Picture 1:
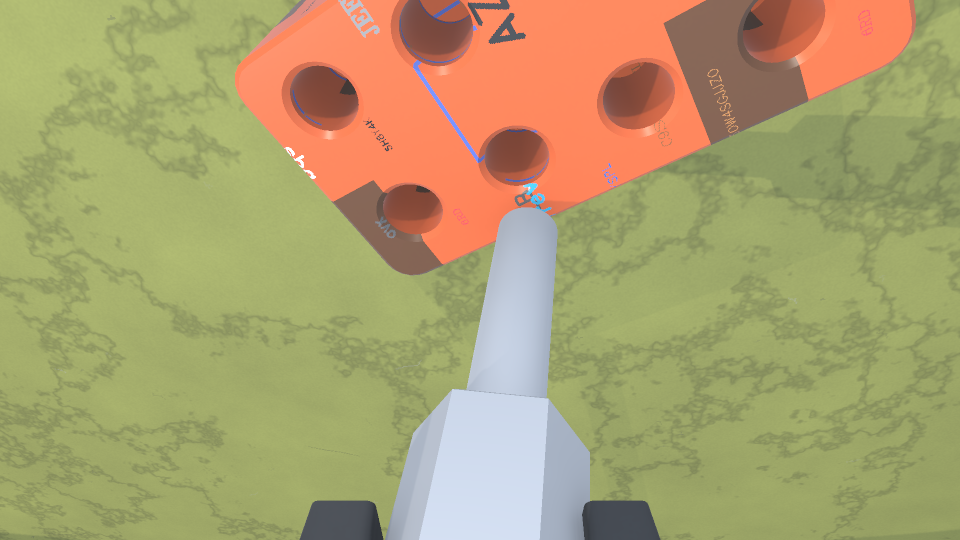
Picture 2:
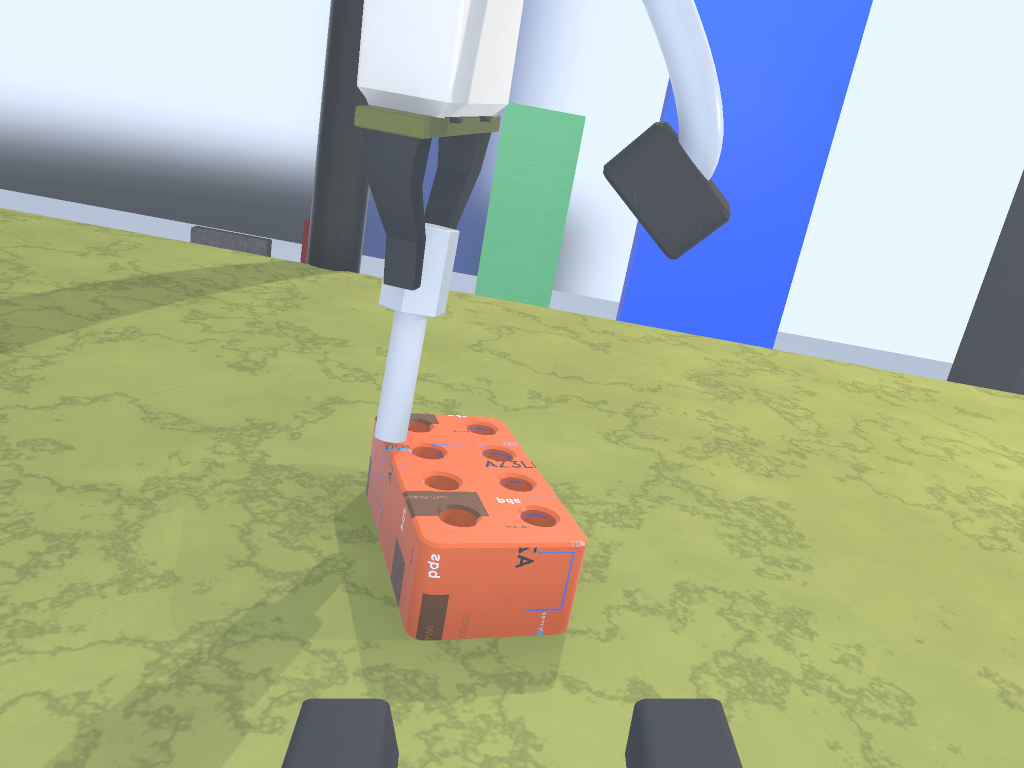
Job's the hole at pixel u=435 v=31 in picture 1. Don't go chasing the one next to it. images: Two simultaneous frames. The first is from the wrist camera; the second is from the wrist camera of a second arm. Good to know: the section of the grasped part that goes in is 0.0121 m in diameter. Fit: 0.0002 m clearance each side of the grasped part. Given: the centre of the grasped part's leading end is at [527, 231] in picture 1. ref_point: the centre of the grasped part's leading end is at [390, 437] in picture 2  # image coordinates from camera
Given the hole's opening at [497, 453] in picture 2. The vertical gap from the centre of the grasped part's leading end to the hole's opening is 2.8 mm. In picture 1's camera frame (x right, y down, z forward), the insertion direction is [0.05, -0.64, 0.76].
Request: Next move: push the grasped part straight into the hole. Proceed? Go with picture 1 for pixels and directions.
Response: No. Swing the grasped part's back end 5 deg right, pivoting on its leading end. Move the grasped part 20.0 mm left and 37.6 mm closer to the camera. Then guide it straight in.
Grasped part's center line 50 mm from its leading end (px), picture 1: [500, 440]
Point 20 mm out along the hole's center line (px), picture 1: [420, 79]
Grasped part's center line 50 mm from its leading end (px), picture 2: [412, 309]
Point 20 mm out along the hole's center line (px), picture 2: [506, 406]
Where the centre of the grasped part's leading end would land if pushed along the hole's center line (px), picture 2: [389, 443]
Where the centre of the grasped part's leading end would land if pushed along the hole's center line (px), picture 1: [527, 224]
